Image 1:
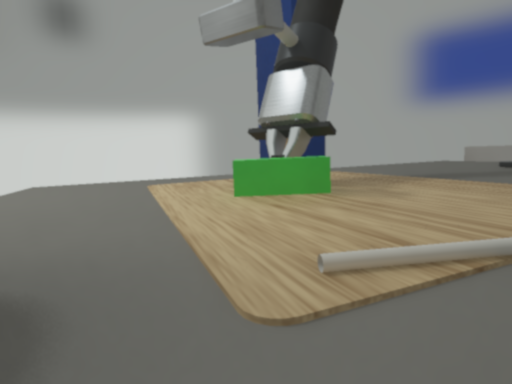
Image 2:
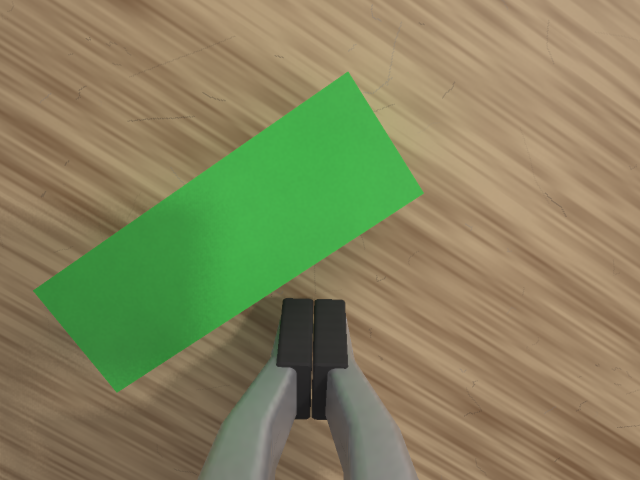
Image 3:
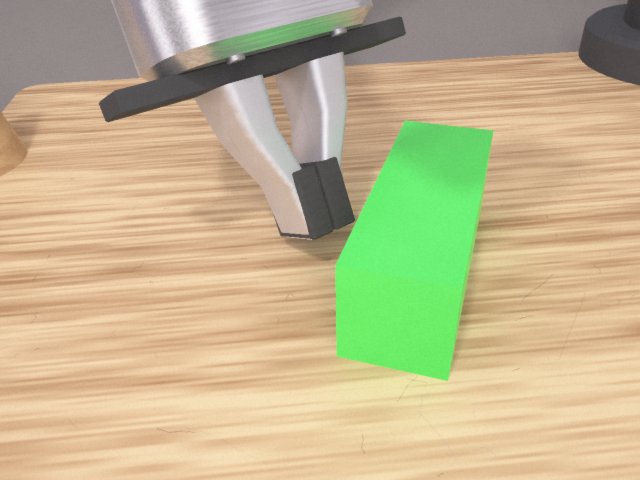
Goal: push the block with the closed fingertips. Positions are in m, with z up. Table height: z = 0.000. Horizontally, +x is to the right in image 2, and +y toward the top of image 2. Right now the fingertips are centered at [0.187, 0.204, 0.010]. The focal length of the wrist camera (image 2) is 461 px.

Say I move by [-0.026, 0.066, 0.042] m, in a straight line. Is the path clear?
No

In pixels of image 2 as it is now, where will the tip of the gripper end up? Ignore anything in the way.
[144, 31]

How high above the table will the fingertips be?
0.052 m
